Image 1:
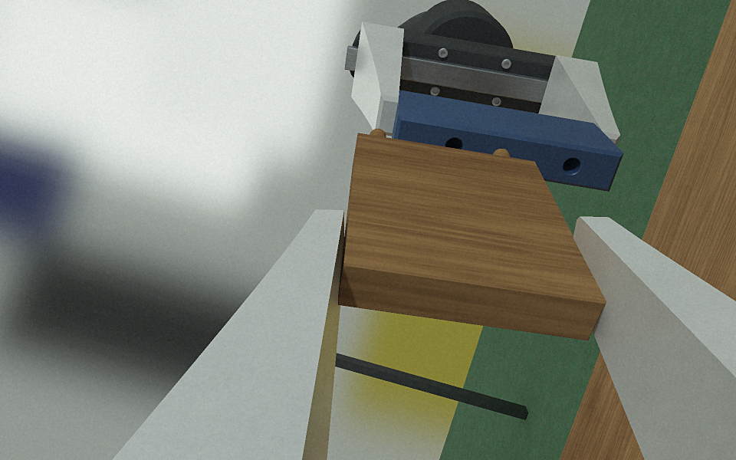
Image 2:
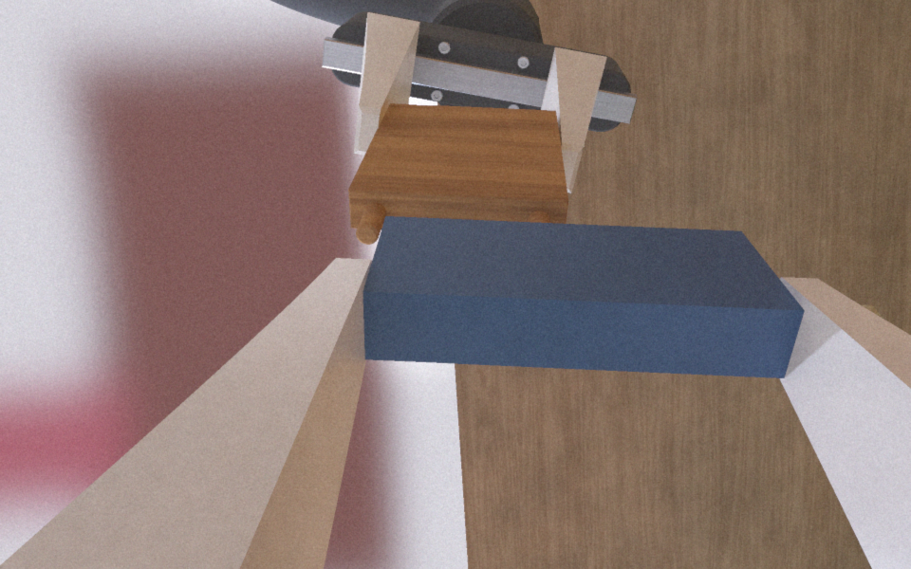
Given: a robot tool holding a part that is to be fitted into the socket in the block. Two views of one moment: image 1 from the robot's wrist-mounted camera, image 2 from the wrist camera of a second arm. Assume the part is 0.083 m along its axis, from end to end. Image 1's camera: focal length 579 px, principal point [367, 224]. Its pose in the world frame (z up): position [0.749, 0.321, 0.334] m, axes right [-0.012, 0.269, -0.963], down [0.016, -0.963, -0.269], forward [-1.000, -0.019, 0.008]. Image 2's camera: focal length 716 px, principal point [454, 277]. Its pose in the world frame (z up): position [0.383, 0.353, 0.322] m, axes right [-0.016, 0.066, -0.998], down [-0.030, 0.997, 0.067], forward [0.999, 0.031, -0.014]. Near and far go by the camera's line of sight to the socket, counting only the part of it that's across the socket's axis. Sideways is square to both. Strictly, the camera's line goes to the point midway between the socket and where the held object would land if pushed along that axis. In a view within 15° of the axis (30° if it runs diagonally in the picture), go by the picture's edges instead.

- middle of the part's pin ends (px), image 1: [439, 145]
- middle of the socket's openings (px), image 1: [513, 156]
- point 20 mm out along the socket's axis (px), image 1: [524, 178]
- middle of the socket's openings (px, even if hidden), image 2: [569, 251]
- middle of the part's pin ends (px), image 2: [453, 240]
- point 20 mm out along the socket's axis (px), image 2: [561, 217]
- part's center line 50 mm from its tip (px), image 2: [465, 160]
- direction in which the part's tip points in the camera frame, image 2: [-0.07, 0.52, -0.85]
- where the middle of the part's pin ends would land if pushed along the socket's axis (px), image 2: [451, 254]
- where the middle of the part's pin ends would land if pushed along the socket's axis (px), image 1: [438, 138]
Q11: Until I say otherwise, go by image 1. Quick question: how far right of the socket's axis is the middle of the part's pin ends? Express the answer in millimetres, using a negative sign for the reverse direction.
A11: -22
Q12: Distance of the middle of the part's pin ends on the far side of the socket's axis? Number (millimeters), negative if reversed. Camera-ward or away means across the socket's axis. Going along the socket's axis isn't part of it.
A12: -16
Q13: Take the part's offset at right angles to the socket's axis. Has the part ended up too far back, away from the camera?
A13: No
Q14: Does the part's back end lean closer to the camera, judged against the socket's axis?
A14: no
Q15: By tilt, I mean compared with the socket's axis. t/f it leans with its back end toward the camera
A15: false
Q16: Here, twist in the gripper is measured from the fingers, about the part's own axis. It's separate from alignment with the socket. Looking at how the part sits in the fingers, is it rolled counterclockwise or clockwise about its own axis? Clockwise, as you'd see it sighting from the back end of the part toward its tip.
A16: clockwise
